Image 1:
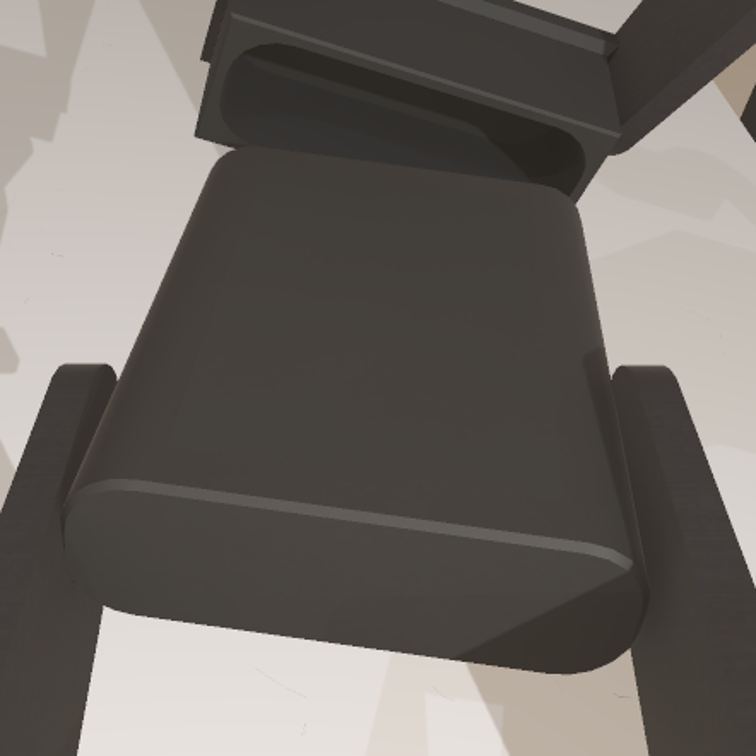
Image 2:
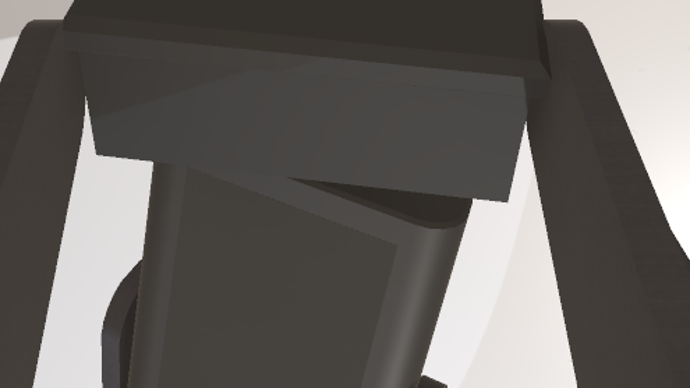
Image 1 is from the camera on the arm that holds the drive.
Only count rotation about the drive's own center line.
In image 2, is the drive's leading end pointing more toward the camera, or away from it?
Toward
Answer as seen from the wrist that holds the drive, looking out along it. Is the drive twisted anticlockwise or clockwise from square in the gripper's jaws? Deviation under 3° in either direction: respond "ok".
Clockwise
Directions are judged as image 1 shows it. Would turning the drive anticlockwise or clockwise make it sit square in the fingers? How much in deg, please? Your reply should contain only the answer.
Anticlockwise, 6°
